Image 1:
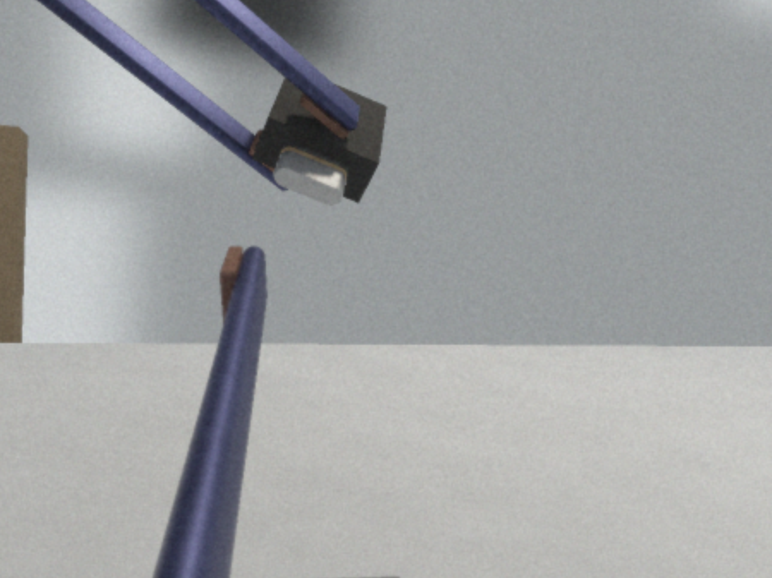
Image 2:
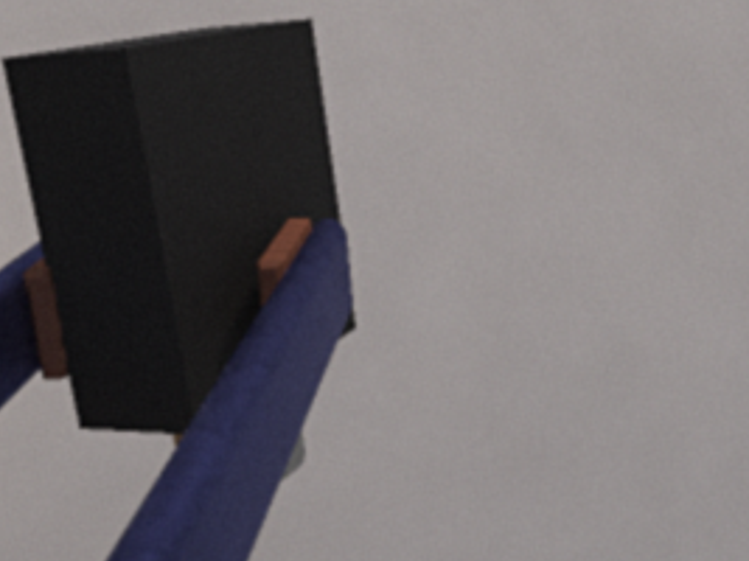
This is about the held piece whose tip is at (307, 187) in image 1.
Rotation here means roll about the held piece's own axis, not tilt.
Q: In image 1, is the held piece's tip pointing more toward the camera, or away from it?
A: toward

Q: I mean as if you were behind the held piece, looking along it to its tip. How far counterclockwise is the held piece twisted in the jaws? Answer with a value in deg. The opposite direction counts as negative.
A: -20

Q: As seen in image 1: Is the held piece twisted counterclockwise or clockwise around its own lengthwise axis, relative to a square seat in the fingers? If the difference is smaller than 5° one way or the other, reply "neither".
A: counterclockwise
